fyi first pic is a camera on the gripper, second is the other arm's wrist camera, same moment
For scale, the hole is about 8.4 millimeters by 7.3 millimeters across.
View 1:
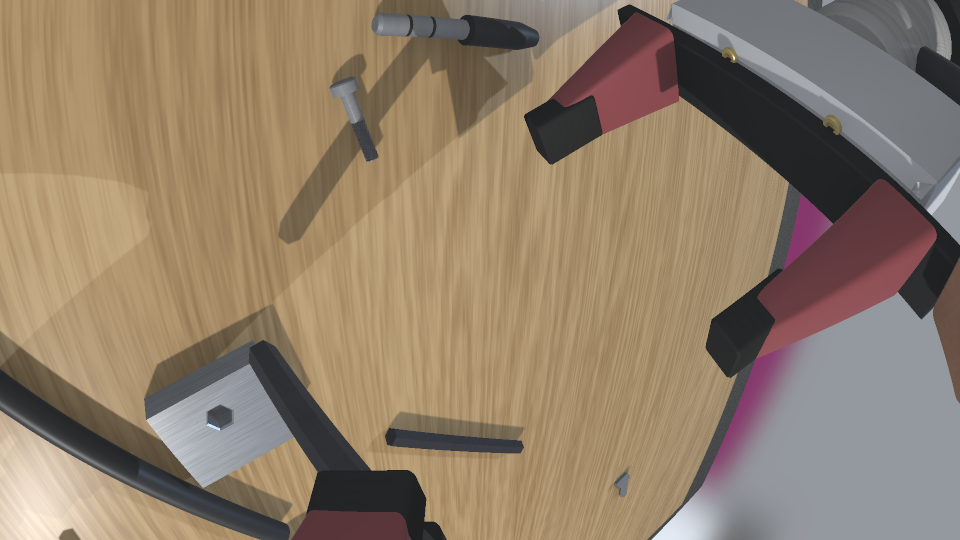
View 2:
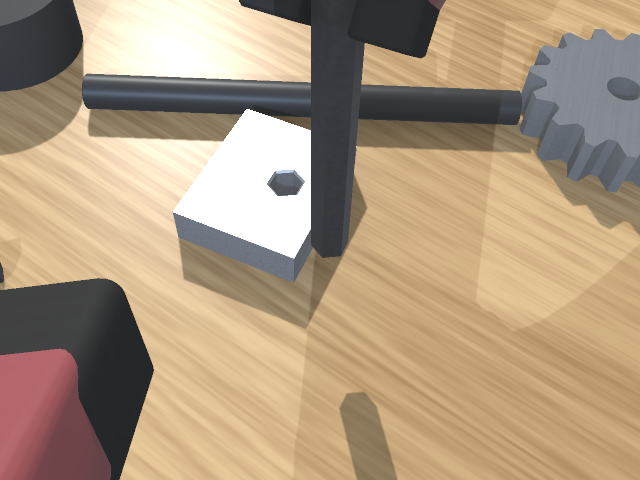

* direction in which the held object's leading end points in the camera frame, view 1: [-0.65, -0.32, 0.69]
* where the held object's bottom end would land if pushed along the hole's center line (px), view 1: (251, 332)
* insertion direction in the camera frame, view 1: [-0.61, -0.34, 0.72]
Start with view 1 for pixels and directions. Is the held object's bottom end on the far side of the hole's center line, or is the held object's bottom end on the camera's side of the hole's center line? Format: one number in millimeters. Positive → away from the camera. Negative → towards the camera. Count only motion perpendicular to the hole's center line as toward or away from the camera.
-22.7
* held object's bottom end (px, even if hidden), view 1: (261, 353)
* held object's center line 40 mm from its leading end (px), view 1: (329, 452)
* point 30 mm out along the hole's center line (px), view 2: (285, 91)
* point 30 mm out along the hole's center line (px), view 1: (246, 490)
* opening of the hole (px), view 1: (220, 417)
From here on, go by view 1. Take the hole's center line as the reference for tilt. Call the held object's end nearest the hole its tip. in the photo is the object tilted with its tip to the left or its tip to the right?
left
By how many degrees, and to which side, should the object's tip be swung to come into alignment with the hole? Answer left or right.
3 degrees, right
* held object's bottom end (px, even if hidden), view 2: (329, 244)
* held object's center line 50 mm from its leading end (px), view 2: (337, 66)
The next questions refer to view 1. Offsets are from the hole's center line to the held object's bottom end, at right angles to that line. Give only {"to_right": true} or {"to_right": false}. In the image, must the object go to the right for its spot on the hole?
{"to_right": false}
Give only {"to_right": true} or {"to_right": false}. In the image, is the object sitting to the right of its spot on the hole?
{"to_right": true}
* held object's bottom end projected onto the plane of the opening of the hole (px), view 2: (327, 274)
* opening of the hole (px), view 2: (285, 182)
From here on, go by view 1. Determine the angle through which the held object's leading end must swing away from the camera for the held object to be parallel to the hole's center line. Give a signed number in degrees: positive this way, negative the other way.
0
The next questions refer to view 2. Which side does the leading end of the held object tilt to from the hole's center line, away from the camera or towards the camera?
away
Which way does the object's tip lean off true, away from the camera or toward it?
Away
